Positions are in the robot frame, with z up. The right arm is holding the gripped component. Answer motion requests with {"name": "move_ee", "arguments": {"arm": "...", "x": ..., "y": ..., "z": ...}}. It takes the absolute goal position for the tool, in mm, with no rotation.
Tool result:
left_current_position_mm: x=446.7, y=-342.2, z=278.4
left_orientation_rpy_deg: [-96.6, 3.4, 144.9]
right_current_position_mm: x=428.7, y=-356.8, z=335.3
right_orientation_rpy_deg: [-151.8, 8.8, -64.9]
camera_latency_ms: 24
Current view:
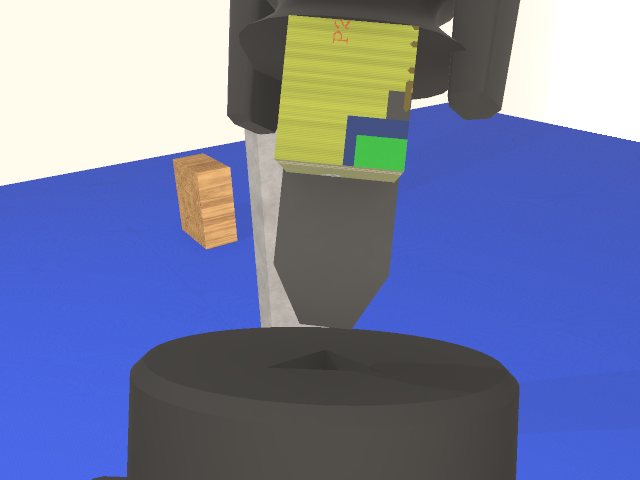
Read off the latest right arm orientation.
[-151.8, 8.8, -64.9]
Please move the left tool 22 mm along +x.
{"name": "move_ee", "arguments": {"arm": "left", "x": 468.7, "y": -342.2, "z": 278.4}}
